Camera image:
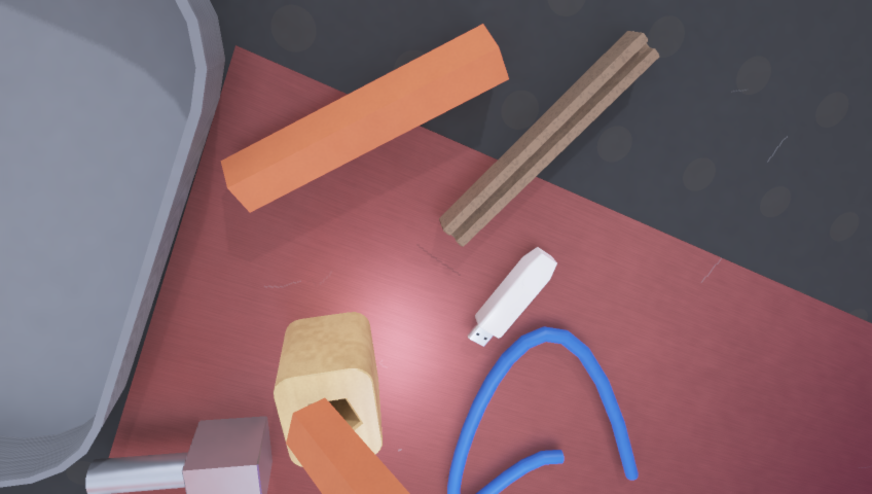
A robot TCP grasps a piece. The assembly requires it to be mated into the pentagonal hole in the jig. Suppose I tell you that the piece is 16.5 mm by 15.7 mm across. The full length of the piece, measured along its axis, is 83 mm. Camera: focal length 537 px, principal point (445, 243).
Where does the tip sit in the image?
(311, 423)
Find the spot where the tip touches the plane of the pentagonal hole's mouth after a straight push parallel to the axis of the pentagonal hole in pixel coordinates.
(312, 408)
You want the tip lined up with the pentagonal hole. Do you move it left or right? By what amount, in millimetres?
Right, 6.0 mm
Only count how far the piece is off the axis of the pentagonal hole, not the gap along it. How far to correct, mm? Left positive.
-6.0 mm
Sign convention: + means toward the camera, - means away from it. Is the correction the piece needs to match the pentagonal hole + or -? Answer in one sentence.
The correction is -.
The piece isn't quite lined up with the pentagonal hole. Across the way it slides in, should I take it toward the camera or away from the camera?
away
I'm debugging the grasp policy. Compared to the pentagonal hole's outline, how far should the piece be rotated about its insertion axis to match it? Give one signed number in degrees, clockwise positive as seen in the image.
-5°
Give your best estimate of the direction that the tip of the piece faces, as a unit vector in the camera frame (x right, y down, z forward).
[-0.64, -0.35, 0.69]
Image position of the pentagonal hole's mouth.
(331, 420)
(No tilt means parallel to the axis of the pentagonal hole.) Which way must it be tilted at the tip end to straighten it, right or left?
right
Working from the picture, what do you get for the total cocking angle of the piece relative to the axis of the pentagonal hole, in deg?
31 degrees
